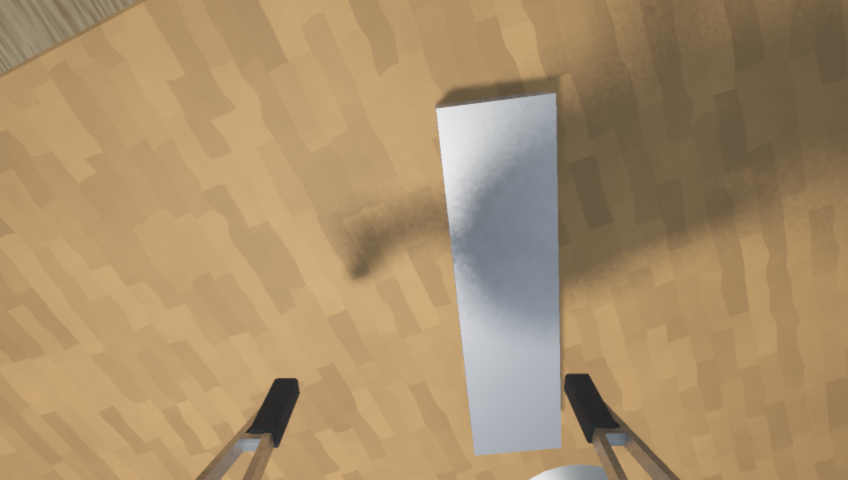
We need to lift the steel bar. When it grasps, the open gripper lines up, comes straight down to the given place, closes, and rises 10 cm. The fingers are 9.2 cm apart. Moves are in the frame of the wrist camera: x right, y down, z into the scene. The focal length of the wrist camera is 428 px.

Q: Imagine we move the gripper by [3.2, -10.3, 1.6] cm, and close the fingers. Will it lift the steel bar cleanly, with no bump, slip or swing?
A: No.

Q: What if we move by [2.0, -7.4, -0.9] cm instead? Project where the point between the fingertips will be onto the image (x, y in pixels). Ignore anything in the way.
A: [492, 166]

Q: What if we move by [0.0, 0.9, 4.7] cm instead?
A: [429, 369]

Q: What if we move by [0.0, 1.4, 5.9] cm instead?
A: [429, 371]

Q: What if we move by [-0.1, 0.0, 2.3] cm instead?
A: [426, 364]
